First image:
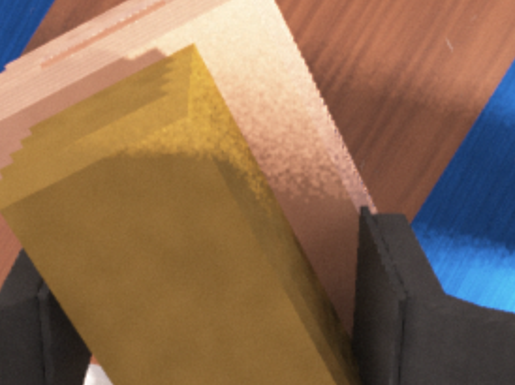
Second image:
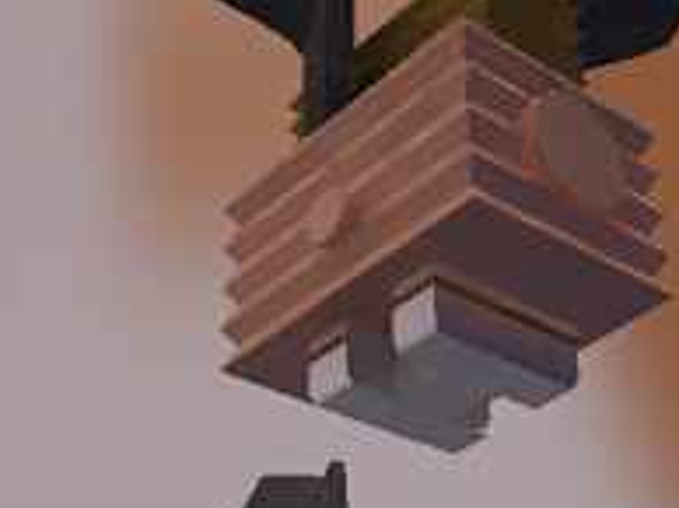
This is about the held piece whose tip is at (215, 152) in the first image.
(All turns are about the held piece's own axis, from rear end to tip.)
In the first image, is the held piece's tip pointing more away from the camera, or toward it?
away
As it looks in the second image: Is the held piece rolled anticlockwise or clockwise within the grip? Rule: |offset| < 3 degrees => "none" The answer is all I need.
clockwise
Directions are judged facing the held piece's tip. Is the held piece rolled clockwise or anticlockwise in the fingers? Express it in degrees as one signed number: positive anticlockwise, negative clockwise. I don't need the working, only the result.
-27
